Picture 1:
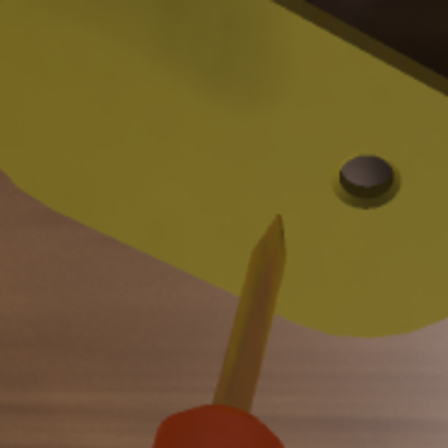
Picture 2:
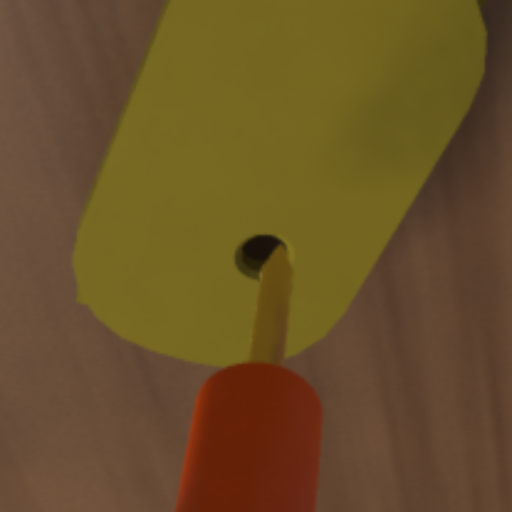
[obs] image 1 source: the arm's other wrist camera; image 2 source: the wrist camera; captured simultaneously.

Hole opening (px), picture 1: (366, 181)
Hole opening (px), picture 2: (264, 257)
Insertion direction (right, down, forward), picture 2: [-0.01, -0.71, 0.70]
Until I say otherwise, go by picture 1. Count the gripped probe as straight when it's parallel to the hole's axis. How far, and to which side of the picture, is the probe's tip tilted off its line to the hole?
5° to the right
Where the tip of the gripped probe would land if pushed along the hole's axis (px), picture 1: (287, 159)
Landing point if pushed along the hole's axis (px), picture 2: (277, 198)
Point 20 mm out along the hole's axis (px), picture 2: (270, 369)
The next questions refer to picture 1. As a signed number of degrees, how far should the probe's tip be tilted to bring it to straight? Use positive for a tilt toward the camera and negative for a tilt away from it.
-6°
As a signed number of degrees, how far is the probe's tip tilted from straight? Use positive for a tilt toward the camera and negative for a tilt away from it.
+6°
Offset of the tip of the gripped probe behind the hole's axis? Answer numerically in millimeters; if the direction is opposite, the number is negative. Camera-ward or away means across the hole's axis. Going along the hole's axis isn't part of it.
-2.2
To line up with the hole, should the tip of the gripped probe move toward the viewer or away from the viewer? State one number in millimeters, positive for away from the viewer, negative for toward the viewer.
2.2
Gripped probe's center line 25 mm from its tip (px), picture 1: (229, 415)
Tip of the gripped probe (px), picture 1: (279, 216)
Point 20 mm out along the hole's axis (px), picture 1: (355, 315)
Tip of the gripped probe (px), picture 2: (280, 246)
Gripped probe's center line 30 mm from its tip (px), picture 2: (257, 420)
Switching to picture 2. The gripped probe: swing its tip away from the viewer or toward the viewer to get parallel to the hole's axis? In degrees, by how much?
Toward, 5 deg
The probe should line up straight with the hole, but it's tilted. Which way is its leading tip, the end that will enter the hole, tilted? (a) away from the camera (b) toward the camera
a
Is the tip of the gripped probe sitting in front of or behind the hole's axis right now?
In front
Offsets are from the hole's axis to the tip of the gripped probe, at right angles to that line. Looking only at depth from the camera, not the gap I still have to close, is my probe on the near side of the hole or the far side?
It's on the near side.
